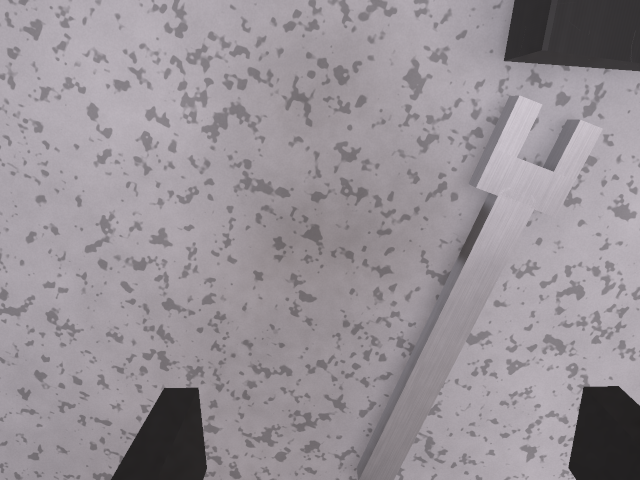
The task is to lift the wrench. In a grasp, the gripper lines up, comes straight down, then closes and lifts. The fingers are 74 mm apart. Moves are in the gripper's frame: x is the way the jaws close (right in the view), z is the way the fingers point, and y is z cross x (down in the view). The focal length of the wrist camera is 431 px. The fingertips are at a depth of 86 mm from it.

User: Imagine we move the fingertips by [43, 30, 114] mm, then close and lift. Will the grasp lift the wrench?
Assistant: Yes
